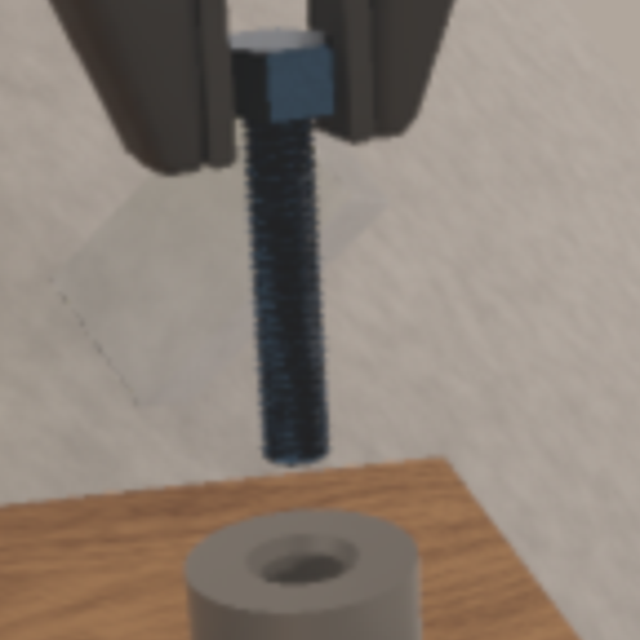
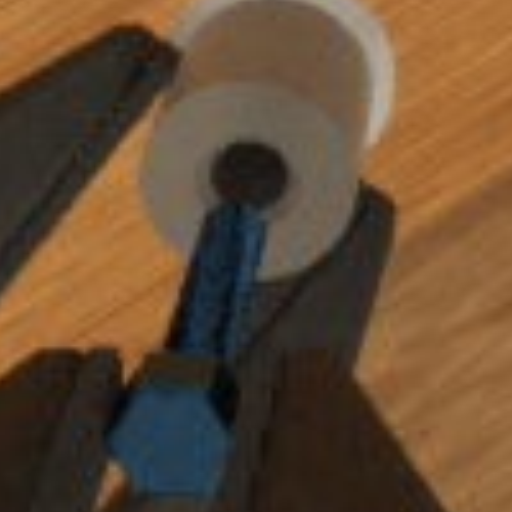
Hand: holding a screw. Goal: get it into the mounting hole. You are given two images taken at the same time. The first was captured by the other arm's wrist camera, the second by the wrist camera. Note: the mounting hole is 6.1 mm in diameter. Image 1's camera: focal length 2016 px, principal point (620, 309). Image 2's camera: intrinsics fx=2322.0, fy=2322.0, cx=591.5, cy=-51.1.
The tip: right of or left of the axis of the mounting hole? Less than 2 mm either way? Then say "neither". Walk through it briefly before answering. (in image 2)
Tip at (234, 229), mounting hole at (247, 182)
Gap along the axis ≈ 8.3 mm
Pushed straight in, it lands at (247, 182)
Its miss has a component of 0.0 px right
Scale that way ≈ 13.08 px/mm
Offset = 0.0 / 13.08 = 0.0 mm
Answer: neither
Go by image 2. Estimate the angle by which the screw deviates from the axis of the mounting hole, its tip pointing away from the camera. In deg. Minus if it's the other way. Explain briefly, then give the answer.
If it were straight, the screw would be seen about 27° from end-on
It's seen about 27° from end-on
Its tail end leans 27 - 27 = 0°
Answer: 0
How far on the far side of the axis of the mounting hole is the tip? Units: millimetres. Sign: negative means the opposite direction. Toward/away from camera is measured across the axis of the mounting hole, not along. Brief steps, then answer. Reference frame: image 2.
Image 2: tip at (234, 229), mounting hole at (247, 182)
Image 1: tip at (296, 454), mounting hole at (302, 558)
Let g be the gap along the axis, d the offset away from image 2's camera, and s the offset to the right in image 2
s ≈ 0.0 mm
In image 2 it looks 3.6 mm out along the axis: 0.43 g + 0.9 d = 3.6
In image 1 it looks 7.4 mm out along the axis: 0.9 g - 0.43 d + 0.08 s = 7.4
Solving: g = 8.3 mm, d = 0.1 mm
Answer: 0.1
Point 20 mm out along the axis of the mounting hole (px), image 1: (287, 298)
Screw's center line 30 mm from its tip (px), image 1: (272, 39)
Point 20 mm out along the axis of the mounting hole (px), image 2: (212, 304)
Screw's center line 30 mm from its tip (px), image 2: (171, 444)
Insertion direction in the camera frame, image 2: [-0.02, -0.33, 0.94]
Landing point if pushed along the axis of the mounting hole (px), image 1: (302, 558)
